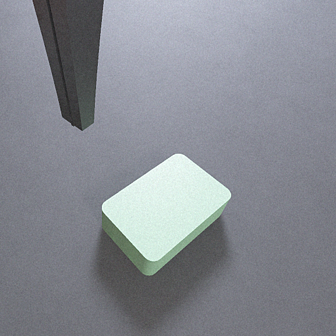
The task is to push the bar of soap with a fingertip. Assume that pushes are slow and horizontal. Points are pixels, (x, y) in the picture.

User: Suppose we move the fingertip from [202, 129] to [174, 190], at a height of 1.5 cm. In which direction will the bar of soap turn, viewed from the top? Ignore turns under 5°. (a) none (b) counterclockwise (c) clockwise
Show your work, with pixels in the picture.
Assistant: In the picture, it goes mostly down.
The center of mass is at [164, 209].
The push's line passes through the center of mass.
Pushing down, through the center of mass, slides it with almost no turn.
Answer: a
